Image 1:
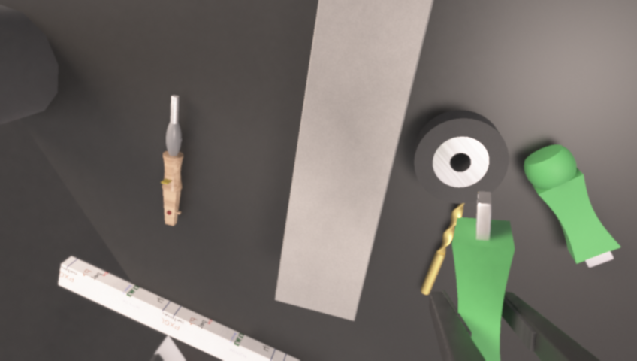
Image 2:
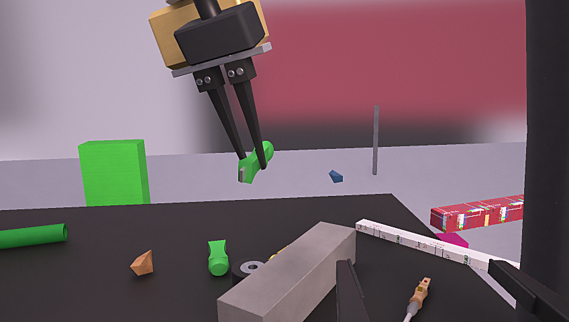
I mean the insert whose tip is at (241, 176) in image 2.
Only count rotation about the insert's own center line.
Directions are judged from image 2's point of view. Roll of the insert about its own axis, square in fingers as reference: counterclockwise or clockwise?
clockwise

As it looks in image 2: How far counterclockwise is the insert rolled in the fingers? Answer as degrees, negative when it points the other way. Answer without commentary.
-21

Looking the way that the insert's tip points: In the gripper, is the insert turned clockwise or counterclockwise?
counterclockwise

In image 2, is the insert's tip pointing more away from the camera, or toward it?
toward

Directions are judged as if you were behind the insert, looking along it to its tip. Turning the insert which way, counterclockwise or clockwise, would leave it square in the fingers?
clockwise
